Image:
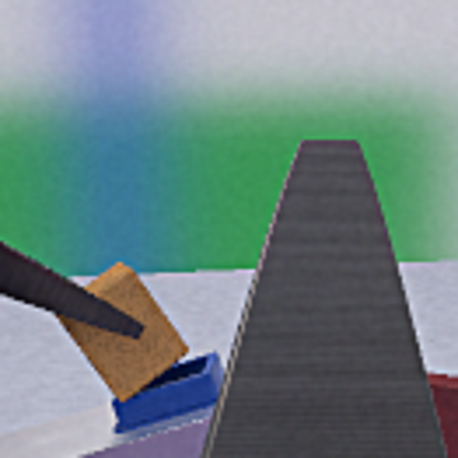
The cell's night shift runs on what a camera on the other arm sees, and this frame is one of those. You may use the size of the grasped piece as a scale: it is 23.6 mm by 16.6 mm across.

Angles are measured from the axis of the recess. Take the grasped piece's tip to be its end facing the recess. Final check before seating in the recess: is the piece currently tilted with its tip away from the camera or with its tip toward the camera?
It is tilted with its tip 5.3° away from the camera.

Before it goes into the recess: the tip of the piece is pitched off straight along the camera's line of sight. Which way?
Away from the lens

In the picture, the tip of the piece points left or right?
right

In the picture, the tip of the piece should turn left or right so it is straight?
left

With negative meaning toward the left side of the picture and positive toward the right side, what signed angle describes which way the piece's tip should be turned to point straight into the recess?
-15.8°

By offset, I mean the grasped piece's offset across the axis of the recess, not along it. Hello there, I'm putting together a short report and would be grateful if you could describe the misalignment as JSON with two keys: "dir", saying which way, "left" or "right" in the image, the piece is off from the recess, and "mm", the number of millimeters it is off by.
{"dir": "left", "mm": 3.6}

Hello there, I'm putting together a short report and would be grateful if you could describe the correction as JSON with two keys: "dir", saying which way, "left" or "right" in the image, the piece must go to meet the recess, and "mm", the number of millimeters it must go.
{"dir": "right", "mm": 3.6}
